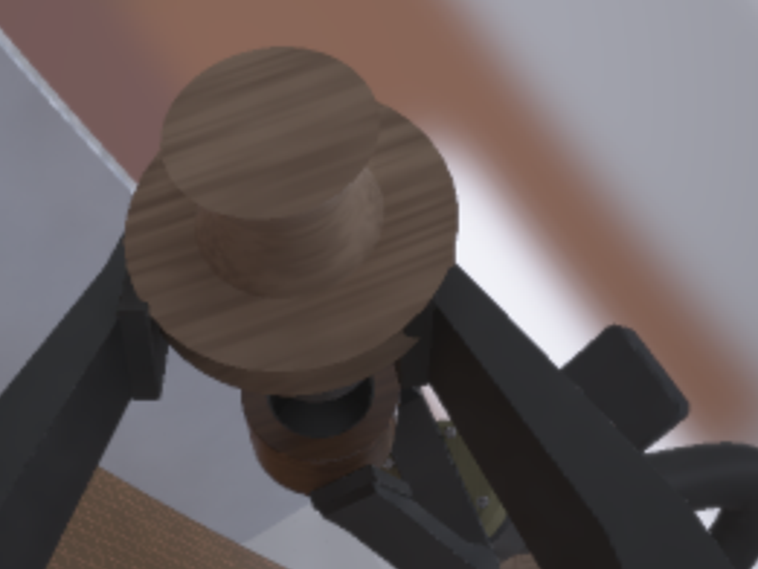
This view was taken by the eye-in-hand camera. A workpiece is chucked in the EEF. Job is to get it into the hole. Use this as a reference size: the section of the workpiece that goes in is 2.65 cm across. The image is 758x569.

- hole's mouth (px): [320, 388]
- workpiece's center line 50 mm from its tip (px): [294, 240]
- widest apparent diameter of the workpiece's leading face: 108 px
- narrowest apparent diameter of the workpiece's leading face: 96 px
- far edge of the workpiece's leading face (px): [315, 303]
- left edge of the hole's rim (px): [269, 391]
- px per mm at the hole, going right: 3.8
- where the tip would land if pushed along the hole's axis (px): [321, 400]

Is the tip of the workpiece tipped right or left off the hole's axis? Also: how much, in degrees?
right, 4°

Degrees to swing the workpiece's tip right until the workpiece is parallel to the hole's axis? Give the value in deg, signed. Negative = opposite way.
-4

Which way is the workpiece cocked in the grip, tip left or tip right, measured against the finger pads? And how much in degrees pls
right, 6°

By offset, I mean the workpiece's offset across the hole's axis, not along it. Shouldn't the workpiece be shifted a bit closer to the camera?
No

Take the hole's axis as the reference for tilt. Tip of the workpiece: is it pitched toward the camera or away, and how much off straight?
Away, 4°
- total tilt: 6°
